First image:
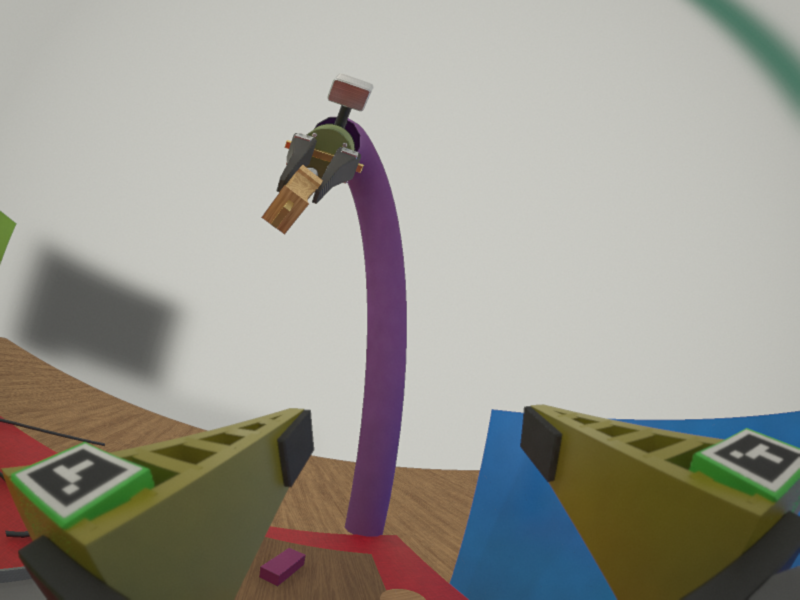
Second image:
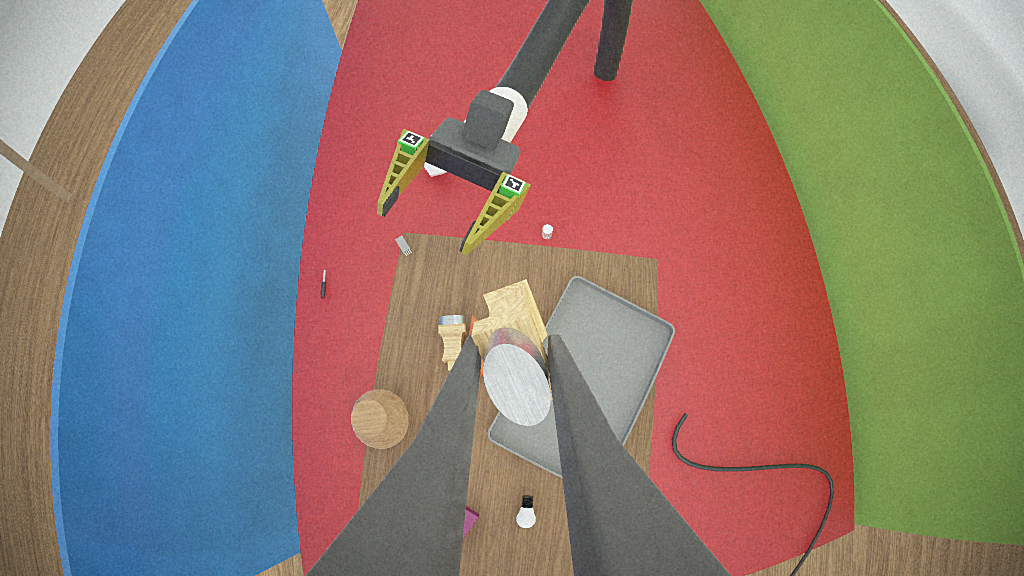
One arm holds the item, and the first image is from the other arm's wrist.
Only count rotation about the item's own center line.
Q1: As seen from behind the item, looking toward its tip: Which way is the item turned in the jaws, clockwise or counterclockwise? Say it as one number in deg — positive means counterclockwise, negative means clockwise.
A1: +21
